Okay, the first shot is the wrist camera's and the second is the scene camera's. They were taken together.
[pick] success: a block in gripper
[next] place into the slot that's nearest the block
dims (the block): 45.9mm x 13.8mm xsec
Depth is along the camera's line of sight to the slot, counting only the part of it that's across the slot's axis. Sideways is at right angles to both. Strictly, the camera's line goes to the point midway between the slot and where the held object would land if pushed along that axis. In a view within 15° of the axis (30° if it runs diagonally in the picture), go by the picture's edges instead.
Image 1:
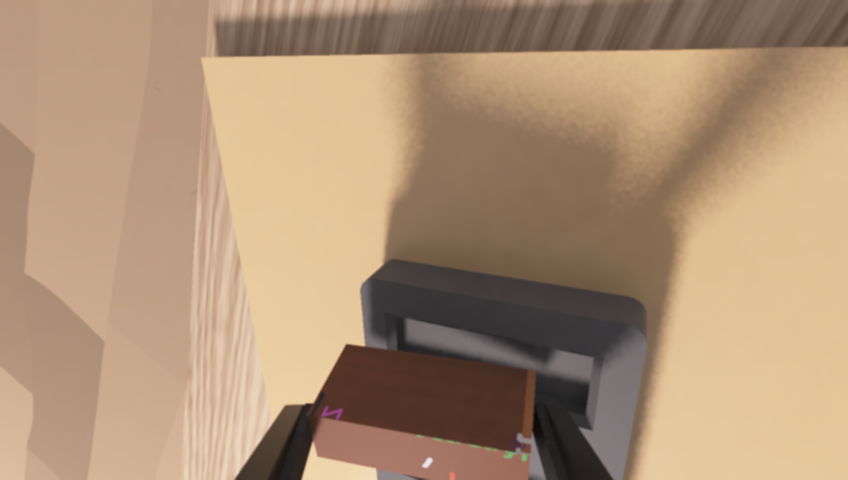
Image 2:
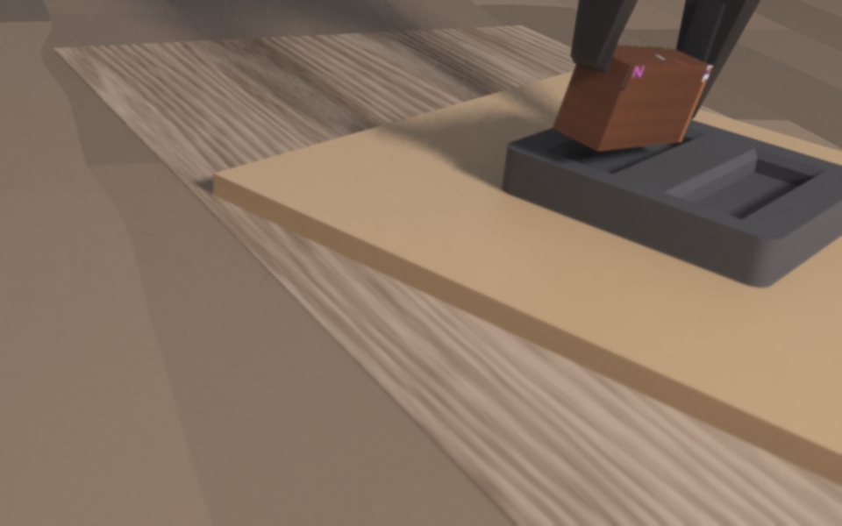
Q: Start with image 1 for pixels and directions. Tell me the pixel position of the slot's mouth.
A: [483, 368]

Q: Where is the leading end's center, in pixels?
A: [437, 377]

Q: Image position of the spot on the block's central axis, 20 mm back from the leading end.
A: [416, 447]

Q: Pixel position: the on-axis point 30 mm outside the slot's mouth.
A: [438, 462]

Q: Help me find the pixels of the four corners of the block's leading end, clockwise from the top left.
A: [346, 343], [536, 370], [532, 412], [353, 383]

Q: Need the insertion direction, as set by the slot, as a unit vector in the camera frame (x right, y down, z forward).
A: [0.39, -0.37, 0.84]

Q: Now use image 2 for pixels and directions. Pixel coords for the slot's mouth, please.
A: [629, 141]

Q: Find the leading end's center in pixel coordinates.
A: [620, 135]

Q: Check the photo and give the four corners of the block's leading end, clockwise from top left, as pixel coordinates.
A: [552, 128], [639, 121], [681, 141], [597, 151]

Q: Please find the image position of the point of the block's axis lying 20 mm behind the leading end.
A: [648, 62]

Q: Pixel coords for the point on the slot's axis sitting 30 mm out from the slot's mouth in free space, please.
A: [650, 31]

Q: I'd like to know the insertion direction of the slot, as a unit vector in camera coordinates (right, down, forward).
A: [-0.10, 0.90, 0.43]

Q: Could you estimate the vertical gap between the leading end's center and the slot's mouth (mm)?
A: 4.5 mm

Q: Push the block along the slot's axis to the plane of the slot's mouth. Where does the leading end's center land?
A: [617, 151]

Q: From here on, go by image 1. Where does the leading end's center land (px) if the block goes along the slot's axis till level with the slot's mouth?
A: [444, 366]

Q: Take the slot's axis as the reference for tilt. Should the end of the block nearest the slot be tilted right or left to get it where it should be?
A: right

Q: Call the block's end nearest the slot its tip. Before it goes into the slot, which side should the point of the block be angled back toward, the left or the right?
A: It should be angled back toward the right.

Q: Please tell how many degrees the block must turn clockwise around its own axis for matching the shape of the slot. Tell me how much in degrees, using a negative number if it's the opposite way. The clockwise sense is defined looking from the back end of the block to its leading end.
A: -1

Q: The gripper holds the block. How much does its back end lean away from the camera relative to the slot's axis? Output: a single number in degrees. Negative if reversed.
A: 4

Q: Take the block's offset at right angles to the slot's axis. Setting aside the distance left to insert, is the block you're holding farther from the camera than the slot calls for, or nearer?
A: Farther

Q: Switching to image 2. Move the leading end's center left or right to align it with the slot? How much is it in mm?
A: Right, 2.7 mm

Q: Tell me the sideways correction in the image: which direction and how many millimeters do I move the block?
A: Right, 2.7 mm
